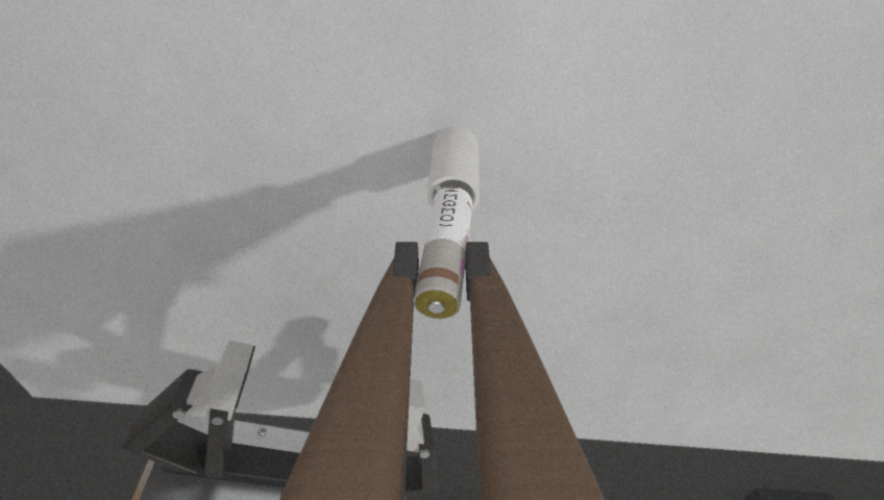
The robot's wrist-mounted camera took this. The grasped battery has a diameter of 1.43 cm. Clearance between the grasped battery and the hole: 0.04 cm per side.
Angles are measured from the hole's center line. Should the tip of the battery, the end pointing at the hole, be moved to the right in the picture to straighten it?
No

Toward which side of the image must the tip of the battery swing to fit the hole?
Left

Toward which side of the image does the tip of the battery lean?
Right

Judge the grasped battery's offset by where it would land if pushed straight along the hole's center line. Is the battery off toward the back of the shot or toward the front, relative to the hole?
Toward the front

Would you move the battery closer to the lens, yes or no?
No
